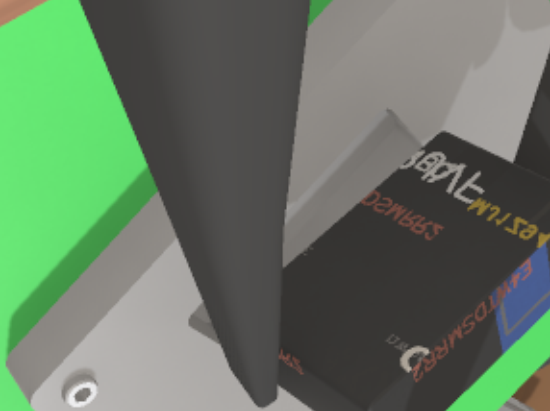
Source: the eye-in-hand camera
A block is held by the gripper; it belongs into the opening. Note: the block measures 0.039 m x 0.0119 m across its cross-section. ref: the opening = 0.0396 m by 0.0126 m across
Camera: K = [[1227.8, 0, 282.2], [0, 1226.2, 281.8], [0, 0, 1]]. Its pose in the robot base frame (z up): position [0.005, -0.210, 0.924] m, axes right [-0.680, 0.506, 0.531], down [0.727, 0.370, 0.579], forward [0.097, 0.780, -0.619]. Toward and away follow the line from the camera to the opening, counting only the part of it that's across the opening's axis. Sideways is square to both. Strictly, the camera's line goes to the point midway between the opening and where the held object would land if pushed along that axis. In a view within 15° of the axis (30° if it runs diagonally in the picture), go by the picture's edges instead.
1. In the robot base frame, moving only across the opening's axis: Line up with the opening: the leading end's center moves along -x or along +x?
+x

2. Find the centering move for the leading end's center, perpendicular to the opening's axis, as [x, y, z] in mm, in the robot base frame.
[3.1, 3.1, 0.0]

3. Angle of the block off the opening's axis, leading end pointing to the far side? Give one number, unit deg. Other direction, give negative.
1

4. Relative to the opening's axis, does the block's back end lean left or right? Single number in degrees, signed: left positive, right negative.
-11

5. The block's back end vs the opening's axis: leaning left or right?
right

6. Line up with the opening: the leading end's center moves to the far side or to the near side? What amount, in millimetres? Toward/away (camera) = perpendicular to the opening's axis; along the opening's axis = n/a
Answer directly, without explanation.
3.3 mm to the far side

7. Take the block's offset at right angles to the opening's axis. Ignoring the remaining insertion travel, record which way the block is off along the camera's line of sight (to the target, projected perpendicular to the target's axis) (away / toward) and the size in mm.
Toward, 3.3 mm

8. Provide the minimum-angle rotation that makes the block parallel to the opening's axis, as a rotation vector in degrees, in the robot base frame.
[0, 11, 0]

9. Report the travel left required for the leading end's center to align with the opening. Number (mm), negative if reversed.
2.9

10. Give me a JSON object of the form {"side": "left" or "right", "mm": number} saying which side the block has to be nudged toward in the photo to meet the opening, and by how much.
{"side": "left", "mm": 2.9}

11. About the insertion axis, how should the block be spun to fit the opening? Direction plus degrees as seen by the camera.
CCW 23°

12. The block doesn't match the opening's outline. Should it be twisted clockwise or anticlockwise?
anticlockwise

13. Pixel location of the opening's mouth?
(307, 233)

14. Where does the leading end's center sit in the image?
(351, 247)

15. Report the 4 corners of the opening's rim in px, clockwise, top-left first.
(386, 104), (426, 148), (233, 353), (183, 322)

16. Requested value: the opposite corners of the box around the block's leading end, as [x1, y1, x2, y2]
[229, 126, 458, 372]

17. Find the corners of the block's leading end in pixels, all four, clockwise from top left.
(229, 312), (444, 126), (458, 190), (255, 372)

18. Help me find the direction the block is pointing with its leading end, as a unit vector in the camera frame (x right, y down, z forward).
[-0.66, -0.42, 0.62]

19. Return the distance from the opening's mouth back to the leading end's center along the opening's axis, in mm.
9.5

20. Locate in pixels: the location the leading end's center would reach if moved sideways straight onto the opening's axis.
(346, 273)

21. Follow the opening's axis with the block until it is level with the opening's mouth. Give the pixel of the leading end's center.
(311, 208)
